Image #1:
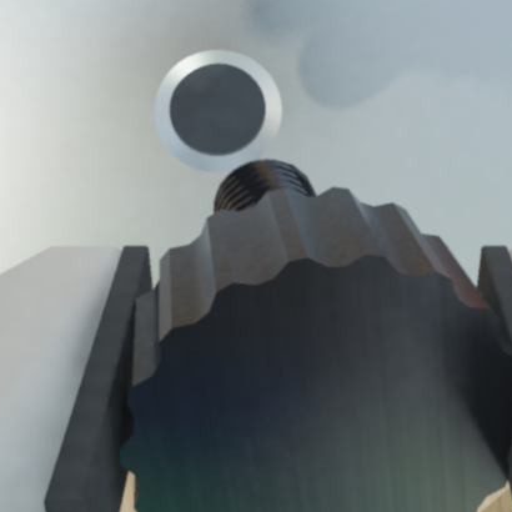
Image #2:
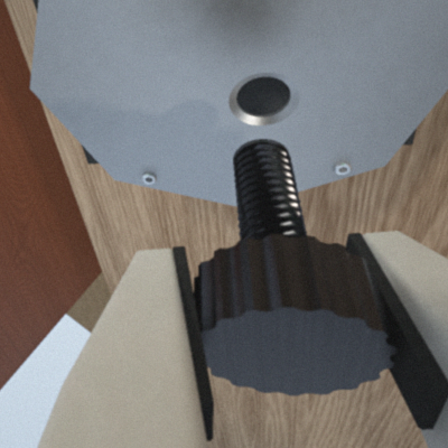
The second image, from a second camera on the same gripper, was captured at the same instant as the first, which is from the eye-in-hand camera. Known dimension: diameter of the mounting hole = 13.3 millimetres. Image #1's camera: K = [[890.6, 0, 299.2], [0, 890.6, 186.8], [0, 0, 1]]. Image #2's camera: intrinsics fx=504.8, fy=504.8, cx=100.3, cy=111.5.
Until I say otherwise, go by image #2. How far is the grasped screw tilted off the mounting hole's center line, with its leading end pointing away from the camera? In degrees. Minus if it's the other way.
0
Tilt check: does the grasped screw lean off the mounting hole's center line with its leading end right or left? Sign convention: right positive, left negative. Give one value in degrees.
0
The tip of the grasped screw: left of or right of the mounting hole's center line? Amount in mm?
left, 3 mm
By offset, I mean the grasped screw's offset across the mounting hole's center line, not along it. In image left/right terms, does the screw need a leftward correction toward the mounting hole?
No
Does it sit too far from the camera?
No.
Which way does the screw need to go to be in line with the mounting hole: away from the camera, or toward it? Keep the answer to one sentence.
It needs to go away from the camera.
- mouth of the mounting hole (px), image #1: (218, 112)
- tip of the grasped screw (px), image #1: (264, 205)
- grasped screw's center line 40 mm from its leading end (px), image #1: (325, 421)
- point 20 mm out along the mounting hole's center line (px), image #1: (229, 163)
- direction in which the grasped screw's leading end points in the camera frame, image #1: [-0.15, -0.37, 0.92]
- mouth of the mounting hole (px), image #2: (263, 100)
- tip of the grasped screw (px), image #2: (260, 157)
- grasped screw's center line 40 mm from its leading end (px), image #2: (288, 342)
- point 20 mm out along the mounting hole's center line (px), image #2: (273, 156)
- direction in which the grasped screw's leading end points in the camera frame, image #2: [0.13, -0.65, 0.75]
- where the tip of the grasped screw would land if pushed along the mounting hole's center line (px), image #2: (250, 88)
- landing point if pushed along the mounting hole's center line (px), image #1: (245, 138)
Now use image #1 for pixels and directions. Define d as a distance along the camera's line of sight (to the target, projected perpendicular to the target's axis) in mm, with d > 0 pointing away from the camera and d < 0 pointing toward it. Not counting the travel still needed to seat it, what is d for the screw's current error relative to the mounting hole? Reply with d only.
4
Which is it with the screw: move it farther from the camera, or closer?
Move it closer to the camera, 4 mm.
